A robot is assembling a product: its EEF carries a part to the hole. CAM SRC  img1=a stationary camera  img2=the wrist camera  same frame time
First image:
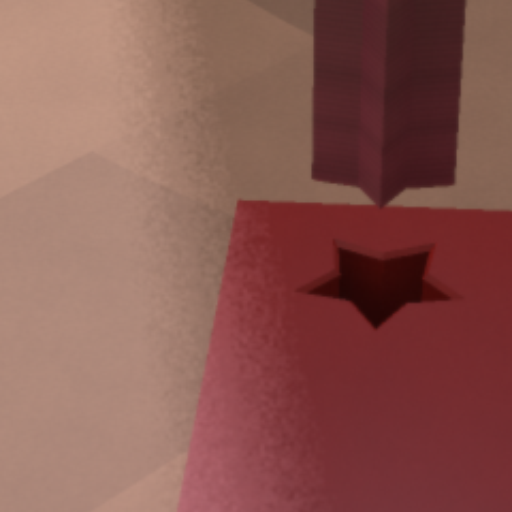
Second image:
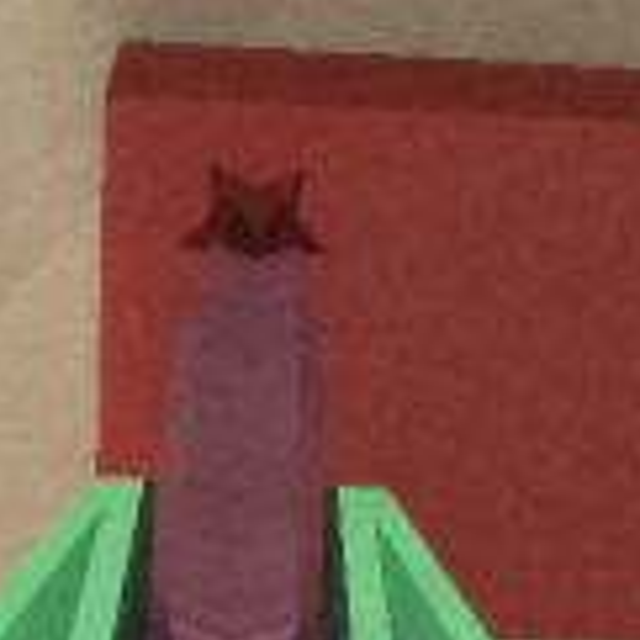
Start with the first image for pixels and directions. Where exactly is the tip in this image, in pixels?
(384, 172)

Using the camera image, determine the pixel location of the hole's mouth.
(380, 279)

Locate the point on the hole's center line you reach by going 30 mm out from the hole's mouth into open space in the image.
(390, 4)

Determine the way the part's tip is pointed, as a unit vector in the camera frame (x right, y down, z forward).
[0.04, 0.75, 0.66]

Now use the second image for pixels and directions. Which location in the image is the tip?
(251, 296)

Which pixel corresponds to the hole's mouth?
(255, 229)

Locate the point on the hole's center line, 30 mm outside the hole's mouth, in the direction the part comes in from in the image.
(247, 375)

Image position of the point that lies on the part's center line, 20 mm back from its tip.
(245, 403)

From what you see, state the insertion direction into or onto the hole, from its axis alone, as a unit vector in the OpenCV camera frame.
[-0.03, -0.35, 0.94]

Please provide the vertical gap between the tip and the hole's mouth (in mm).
13.0

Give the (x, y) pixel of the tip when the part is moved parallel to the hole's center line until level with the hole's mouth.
(254, 238)

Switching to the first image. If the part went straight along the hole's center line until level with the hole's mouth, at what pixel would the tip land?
(380, 285)

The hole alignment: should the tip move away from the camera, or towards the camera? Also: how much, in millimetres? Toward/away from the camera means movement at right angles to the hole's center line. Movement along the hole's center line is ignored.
1.1 mm away

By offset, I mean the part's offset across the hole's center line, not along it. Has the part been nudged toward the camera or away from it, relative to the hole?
Toward it
